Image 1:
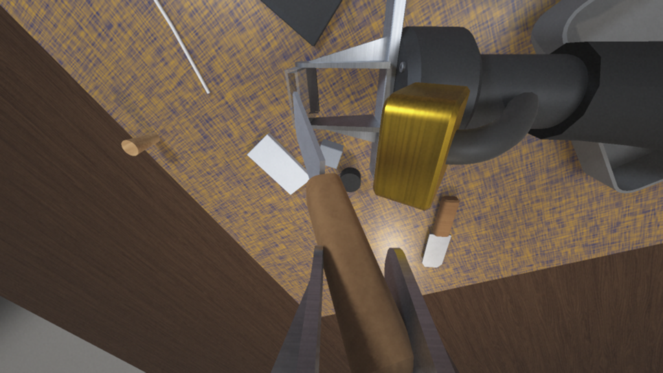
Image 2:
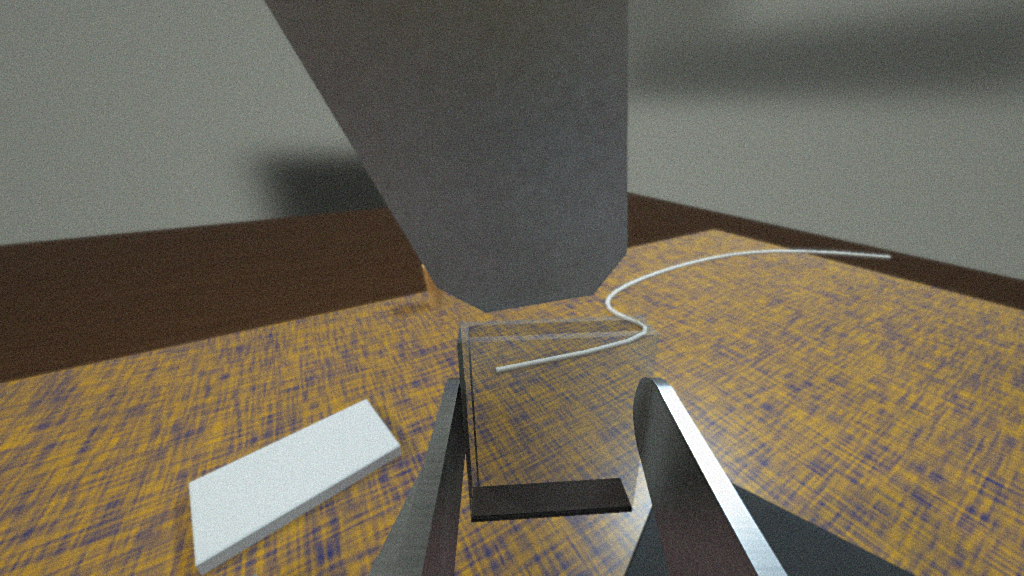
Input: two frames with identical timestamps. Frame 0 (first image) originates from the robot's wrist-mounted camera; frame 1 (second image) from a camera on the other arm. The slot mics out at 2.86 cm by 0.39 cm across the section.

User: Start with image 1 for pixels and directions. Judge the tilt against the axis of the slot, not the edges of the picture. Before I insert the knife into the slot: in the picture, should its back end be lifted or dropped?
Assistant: Lifted
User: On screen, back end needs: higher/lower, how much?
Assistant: Higher, 13°
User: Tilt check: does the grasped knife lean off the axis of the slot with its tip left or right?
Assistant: Left
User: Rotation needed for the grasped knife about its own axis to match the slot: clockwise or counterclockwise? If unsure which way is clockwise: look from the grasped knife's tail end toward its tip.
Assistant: Counterclockwise
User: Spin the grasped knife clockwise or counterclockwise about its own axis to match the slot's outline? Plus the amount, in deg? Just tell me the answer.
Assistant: Counterclockwise, 6°
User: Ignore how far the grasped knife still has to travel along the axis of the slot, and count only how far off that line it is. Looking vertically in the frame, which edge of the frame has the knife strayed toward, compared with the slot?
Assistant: The bottom edge
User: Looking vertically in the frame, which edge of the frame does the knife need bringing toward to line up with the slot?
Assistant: The top edge
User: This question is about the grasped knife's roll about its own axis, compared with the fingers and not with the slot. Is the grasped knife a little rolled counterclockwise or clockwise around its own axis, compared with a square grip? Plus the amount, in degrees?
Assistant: Clockwise, 2°
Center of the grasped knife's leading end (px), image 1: (294, 109)
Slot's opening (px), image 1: (295, 101)
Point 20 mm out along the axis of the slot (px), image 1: (281, 110)
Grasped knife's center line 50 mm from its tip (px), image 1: (314, 168)
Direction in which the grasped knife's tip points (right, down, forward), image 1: [-0.27, -0.70, 0.66]
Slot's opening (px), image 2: (555, 328)
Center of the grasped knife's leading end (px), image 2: (537, 301)
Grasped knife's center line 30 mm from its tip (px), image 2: (479, 102)
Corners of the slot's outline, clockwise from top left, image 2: (468, 326), (636, 319), (645, 330), (467, 337)
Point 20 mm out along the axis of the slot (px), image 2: (559, 204)
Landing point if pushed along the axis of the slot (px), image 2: (537, 332)
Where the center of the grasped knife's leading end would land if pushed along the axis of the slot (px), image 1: (297, 107)
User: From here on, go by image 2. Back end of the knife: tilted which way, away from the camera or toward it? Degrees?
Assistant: Toward the camera, 28°
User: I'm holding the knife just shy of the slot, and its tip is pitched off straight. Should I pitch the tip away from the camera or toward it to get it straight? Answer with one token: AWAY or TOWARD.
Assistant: TOWARD
